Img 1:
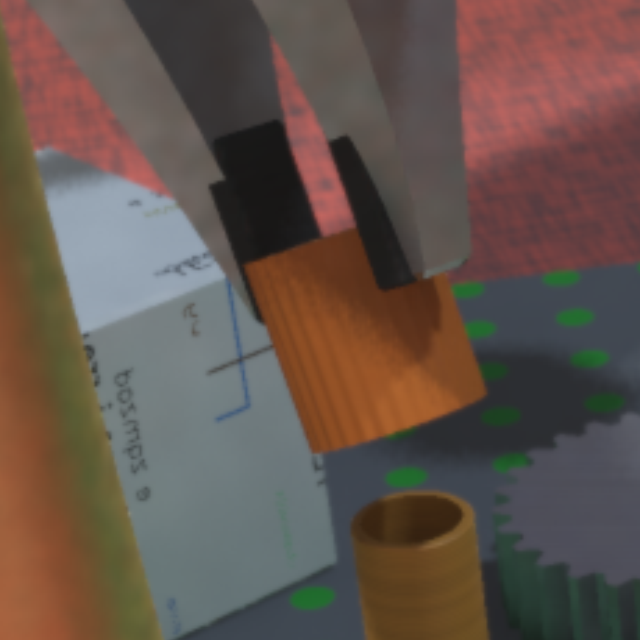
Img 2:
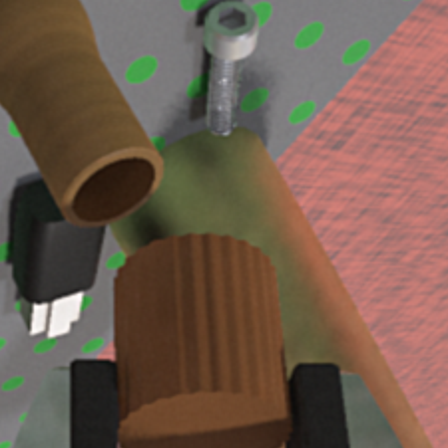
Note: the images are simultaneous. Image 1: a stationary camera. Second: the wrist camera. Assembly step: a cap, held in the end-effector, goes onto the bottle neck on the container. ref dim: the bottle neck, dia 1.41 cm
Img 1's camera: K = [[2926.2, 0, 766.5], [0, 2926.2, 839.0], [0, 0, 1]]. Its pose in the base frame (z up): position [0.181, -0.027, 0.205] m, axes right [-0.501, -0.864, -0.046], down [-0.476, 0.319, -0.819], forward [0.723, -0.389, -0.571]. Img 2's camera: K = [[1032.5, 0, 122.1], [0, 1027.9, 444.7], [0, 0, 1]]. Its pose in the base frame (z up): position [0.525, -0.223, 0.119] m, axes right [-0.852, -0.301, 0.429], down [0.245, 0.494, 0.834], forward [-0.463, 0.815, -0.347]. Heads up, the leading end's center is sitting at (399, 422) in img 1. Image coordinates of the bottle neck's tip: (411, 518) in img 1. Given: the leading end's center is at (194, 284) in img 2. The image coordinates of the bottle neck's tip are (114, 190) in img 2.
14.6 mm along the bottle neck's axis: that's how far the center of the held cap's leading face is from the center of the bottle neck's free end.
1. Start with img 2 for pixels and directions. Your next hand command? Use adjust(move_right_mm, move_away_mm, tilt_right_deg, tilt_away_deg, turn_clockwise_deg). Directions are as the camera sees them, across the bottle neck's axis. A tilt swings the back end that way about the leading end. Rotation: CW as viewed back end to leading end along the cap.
adjust(-2.8, -4.5, 22, 12, 0)
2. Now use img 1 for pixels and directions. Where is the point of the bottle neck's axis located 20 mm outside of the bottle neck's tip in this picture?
(390, 357)
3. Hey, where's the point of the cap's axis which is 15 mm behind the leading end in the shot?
(352, 290)
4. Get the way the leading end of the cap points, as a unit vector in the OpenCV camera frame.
[0.31, 0.92, 0.25]
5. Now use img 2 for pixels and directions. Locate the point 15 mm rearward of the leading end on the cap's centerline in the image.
(200, 388)
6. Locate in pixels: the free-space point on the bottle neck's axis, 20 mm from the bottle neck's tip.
(186, 316)
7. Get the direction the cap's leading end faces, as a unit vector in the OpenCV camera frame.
[-0.02, -0.89, 0.45]
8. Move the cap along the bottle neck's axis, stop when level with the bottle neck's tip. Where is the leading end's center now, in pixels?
(142, 195)
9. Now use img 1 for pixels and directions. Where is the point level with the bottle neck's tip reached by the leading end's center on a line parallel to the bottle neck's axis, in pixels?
(414, 540)
